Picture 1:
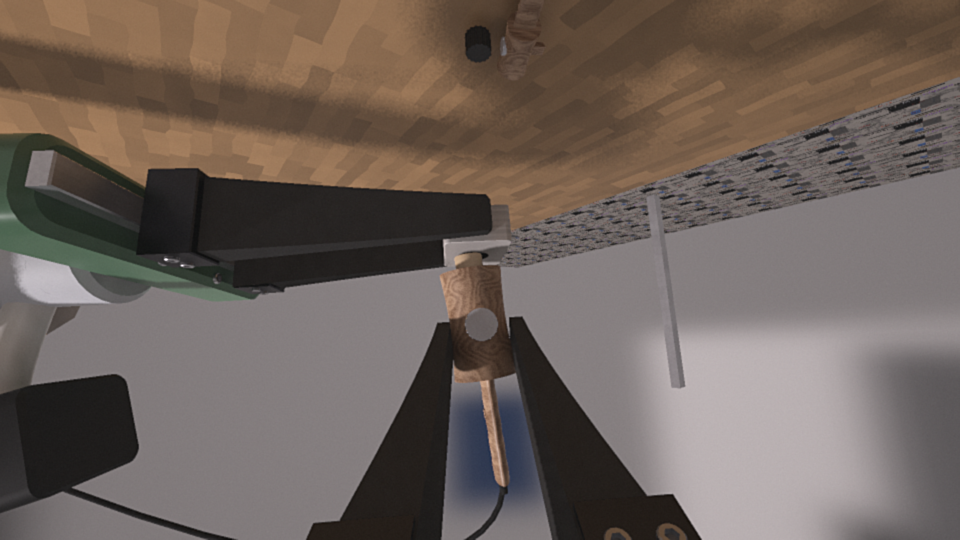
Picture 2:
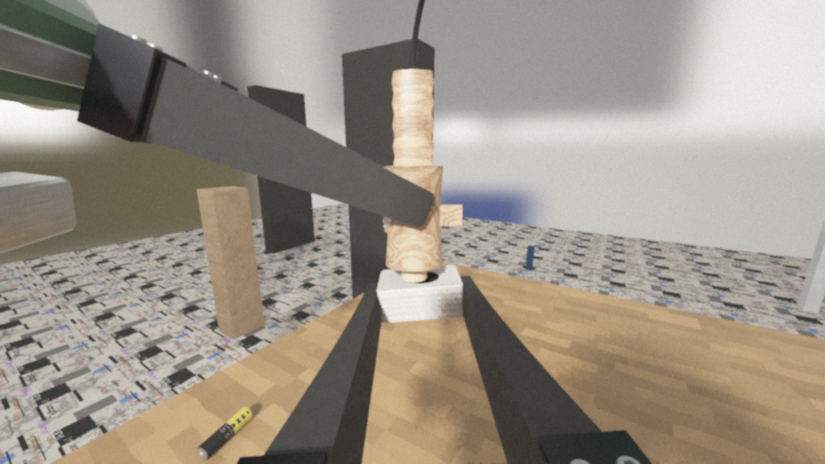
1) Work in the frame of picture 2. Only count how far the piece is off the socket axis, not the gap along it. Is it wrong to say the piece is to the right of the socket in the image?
Yes
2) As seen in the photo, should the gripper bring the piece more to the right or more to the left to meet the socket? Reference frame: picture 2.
It should bring it more to the right.
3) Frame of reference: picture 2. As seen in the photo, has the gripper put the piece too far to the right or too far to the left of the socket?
It has put it too far to the left.
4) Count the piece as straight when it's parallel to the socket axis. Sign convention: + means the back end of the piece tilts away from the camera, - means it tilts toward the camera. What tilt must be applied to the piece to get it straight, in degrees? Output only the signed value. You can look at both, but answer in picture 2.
-5.1
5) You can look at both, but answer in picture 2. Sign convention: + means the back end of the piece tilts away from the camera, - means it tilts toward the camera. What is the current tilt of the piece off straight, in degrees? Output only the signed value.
+5.1
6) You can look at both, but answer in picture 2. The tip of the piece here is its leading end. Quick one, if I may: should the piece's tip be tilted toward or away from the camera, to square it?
Away
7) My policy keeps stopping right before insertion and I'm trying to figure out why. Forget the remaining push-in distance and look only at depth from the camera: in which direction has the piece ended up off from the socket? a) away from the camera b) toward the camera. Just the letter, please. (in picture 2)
b
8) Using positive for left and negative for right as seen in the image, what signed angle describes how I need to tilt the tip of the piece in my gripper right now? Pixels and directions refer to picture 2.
-3.9°
